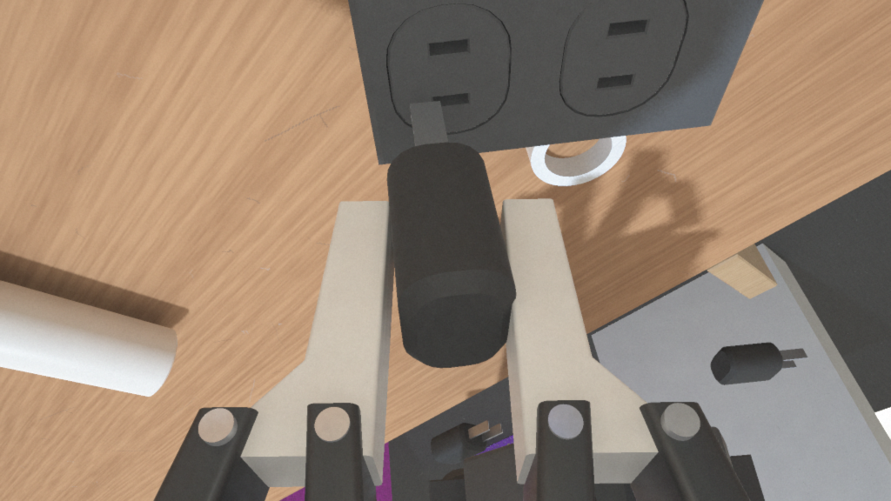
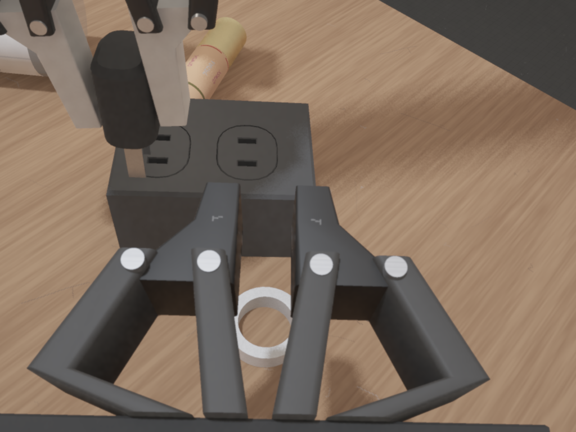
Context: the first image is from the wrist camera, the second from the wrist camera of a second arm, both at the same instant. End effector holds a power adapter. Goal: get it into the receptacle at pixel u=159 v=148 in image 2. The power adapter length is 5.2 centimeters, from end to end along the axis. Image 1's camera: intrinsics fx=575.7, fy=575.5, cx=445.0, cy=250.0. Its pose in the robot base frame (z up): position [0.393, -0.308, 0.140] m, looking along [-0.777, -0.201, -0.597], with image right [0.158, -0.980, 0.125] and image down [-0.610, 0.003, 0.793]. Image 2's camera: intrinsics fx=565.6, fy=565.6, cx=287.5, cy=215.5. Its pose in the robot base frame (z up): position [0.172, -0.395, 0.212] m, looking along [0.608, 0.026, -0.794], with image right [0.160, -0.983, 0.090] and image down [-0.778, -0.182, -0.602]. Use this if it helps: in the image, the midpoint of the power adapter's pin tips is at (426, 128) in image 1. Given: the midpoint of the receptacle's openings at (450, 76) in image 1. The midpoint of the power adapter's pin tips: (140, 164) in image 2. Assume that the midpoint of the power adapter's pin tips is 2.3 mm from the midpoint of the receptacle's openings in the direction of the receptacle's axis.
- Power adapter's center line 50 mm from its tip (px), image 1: (458, 324)
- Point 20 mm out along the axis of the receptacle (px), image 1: (464, 143)
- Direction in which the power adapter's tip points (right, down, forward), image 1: [-0.12, -0.76, 0.64]
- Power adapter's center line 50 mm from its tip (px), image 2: (123, 54)
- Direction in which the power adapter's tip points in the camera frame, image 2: [-0.09, 0.64, 0.76]
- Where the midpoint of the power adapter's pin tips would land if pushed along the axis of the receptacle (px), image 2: (141, 168)
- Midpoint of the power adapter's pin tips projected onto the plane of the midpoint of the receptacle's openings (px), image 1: (425, 121)

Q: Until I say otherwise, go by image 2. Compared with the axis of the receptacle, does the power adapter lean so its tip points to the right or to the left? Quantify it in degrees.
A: Left, 1°

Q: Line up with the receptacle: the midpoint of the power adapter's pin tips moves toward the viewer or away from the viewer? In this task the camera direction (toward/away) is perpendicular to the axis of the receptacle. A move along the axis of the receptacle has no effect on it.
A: Away

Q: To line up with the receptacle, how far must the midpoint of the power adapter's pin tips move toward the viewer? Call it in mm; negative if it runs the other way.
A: -9.6

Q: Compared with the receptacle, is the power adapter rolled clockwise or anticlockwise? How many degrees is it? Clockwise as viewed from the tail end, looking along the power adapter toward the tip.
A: Clockwise, 2°

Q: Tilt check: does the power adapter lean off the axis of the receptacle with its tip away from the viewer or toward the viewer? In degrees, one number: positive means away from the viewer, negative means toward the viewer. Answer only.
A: -3

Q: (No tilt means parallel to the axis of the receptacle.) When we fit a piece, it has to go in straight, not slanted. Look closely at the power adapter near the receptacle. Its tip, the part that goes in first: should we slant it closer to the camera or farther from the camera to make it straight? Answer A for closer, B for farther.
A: B

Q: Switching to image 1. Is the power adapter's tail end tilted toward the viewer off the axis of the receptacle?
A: Yes

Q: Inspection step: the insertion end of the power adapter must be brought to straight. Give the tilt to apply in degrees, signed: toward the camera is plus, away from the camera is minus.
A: 3°
